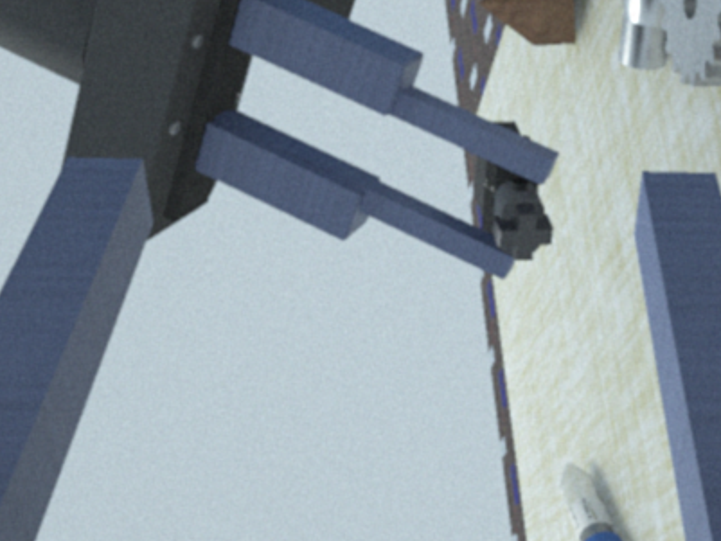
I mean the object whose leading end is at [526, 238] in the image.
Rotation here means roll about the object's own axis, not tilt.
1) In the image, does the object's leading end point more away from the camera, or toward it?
Toward
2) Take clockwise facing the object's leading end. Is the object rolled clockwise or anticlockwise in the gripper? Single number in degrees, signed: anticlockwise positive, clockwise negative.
+16
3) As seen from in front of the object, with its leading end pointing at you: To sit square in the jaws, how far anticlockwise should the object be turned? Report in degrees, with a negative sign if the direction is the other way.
-16
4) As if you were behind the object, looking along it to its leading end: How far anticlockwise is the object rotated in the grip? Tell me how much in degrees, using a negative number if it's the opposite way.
-16
